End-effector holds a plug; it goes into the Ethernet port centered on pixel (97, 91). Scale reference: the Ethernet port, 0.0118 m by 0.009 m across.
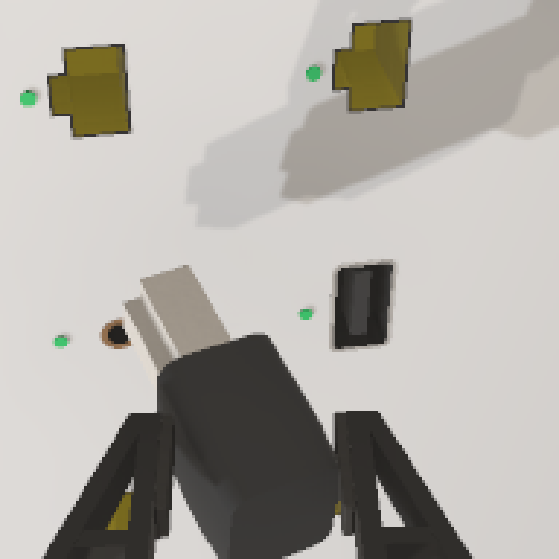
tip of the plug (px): (163, 301)
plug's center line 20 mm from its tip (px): (228, 421)
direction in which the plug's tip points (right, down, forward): [-0.41, -0.68, 0.60]
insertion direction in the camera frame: [-0.15, -0.61, 0.78]
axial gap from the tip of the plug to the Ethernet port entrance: 12.4 mm
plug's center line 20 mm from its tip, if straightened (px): (182, 412)
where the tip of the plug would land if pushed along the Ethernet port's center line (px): (153, 242)
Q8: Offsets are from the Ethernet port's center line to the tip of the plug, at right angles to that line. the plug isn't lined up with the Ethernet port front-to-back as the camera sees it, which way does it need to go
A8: forward, toward the camera
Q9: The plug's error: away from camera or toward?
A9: Away from the camera.
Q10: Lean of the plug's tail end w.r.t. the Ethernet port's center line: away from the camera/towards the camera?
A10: away
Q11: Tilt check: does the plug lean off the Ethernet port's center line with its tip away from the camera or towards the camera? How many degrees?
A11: 11 deg towards
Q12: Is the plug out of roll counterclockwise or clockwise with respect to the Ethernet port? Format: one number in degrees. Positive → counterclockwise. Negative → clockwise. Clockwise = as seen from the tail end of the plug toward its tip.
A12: 0
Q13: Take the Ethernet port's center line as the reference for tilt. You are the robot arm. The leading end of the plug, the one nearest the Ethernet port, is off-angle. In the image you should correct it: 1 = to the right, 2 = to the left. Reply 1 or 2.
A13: 1
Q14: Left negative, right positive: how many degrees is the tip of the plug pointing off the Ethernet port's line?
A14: -15°
